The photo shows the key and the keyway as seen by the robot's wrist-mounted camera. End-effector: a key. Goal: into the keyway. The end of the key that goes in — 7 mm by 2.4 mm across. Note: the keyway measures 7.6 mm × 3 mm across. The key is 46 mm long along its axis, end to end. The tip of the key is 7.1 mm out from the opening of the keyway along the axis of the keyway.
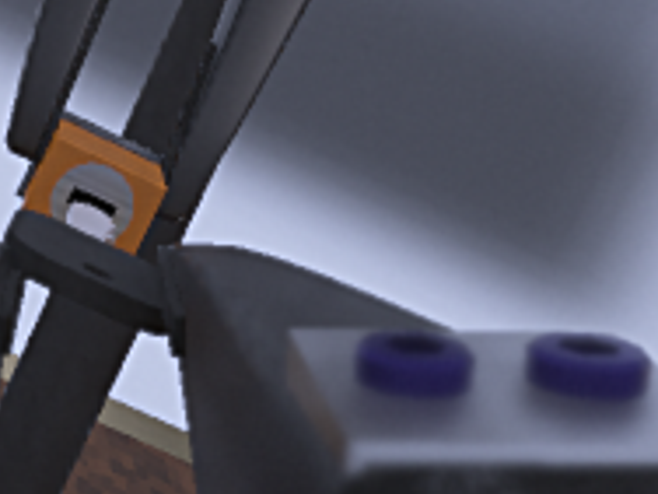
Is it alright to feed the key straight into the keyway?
Yes. It's lined up and straight, so slide it straight in.

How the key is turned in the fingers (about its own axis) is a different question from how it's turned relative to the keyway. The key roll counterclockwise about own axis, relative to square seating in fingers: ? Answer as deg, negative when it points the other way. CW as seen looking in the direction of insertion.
-25
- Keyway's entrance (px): (92, 204)
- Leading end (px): (91, 215)
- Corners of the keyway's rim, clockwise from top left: (74, 185), (118, 206), (109, 223), (65, 202)
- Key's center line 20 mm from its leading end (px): (91, 244)
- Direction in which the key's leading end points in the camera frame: [-0.01, -0.23, 0.97]
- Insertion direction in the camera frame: [-0.01, -0.22, 0.97]
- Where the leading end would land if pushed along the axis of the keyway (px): (91, 206)
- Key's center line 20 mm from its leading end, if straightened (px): (91, 244)
